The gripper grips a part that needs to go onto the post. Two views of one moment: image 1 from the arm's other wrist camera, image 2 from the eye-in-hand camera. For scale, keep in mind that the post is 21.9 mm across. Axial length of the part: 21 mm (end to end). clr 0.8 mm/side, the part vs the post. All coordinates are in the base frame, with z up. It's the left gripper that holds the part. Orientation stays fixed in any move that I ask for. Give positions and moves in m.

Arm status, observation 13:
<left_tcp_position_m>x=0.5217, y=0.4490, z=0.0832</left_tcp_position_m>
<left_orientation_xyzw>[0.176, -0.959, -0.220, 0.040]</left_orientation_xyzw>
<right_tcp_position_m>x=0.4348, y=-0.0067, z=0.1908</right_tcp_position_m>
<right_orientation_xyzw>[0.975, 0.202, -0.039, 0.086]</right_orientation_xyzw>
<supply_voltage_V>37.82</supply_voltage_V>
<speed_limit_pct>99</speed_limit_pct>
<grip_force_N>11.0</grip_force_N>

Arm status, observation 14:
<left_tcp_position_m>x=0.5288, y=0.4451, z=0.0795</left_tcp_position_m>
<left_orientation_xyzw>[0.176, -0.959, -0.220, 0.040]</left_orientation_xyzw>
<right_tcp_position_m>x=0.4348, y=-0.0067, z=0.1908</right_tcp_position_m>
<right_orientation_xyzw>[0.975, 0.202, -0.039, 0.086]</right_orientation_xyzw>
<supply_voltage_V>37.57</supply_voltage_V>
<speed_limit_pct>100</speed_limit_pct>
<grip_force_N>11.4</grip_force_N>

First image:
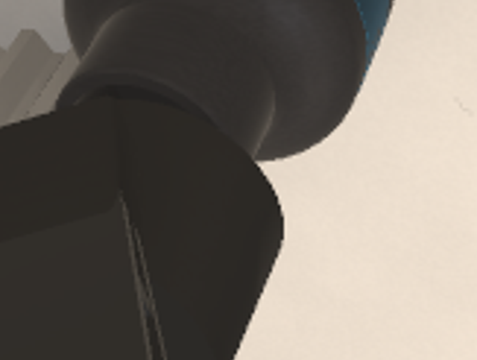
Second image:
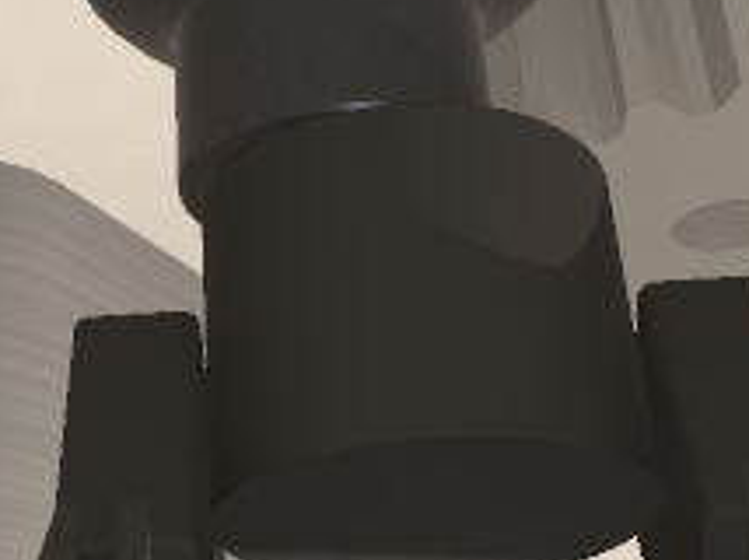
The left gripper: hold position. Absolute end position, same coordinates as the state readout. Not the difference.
x=0.5288, y=0.4451, z=0.0795
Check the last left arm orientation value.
[0.176, -0.959, -0.220, 0.040]
